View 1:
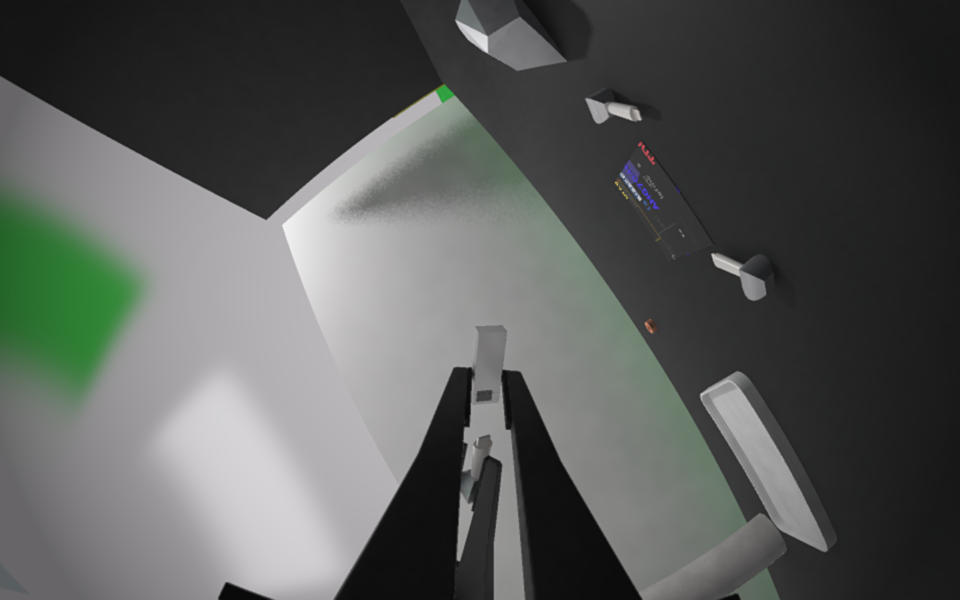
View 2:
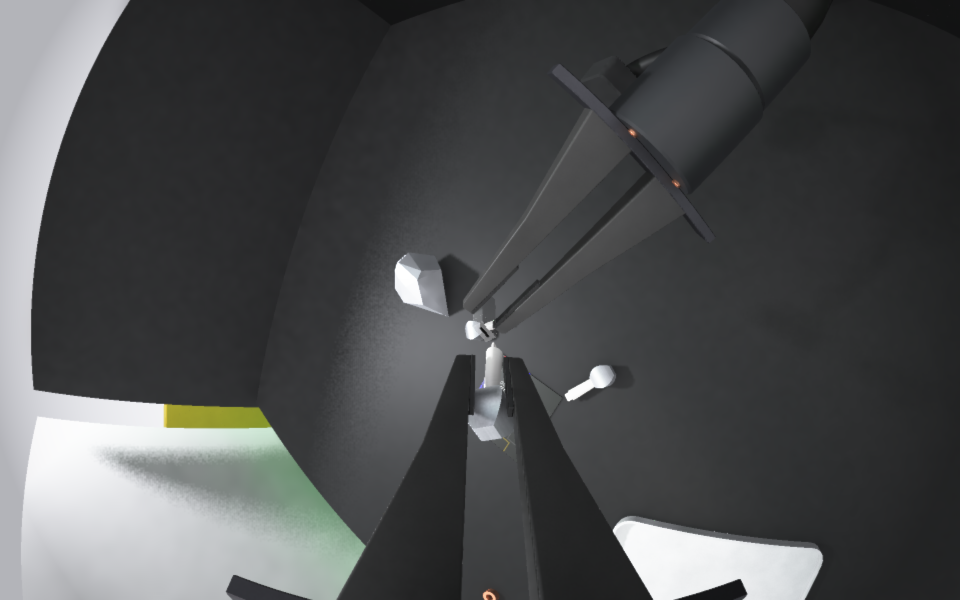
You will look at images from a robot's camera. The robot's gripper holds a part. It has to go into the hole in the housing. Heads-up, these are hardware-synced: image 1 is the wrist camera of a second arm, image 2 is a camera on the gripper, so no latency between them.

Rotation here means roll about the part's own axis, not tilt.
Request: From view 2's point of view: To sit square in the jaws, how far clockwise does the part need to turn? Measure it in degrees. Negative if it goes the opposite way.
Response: 26

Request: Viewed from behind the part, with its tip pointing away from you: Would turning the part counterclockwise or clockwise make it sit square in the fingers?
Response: clockwise

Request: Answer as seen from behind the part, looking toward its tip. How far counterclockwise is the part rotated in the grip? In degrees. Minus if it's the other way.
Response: 26

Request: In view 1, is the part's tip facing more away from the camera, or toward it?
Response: toward

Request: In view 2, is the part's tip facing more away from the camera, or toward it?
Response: away
